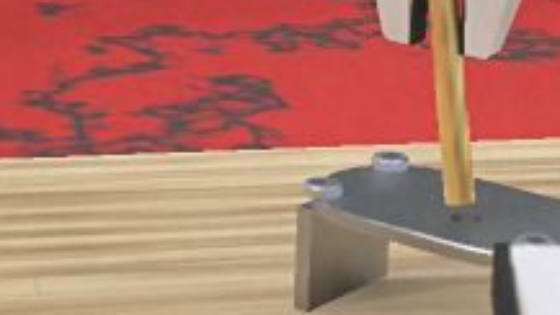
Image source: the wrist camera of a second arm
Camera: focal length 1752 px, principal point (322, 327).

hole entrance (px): (465, 218)
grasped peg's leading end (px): (459, 201)
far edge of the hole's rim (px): (465, 213)
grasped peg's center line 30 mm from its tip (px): (444, 13)
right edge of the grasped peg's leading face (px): (474, 200)
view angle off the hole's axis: 71°
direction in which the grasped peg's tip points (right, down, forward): [0.10, 0.94, 0.31]
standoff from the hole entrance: 3.2 mm
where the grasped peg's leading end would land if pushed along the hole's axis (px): (458, 220)

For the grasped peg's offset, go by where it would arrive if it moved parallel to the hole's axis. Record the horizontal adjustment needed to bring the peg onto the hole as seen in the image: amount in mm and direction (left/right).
1.1 mm right

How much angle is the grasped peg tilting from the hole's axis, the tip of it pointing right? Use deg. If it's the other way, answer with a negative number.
9
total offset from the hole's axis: 1.7 mm
